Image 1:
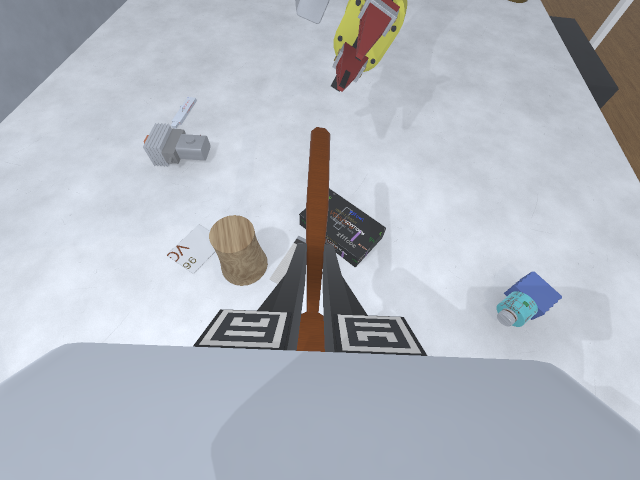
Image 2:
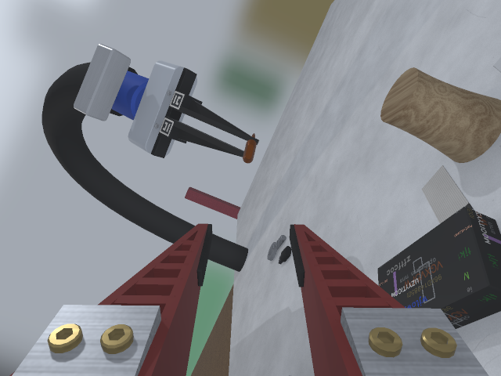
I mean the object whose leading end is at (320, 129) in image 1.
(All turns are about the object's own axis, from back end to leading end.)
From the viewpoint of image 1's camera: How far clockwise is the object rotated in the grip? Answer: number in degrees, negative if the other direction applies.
10
